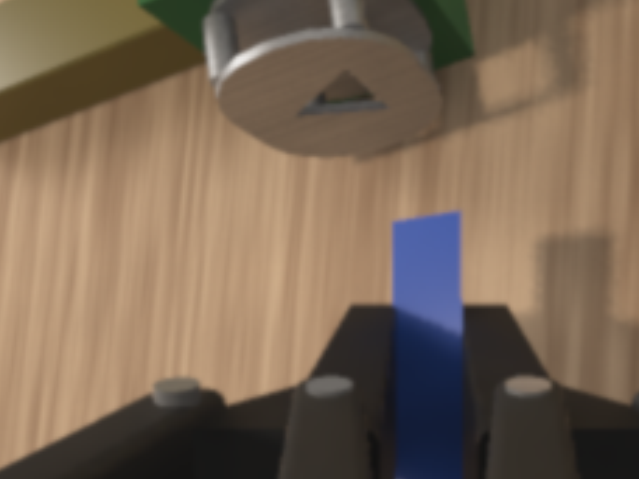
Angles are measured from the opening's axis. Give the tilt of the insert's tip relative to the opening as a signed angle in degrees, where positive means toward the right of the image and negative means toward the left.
+9°
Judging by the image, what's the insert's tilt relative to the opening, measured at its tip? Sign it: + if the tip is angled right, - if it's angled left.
9°
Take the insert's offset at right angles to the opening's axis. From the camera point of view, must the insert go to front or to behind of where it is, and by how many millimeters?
To behind, 3.1 mm
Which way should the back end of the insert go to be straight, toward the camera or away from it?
Toward the camera, by 4°.
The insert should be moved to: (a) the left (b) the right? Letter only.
a
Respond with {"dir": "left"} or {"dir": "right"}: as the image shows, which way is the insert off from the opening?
{"dir": "right"}
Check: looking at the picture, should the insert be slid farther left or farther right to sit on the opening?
Farther left
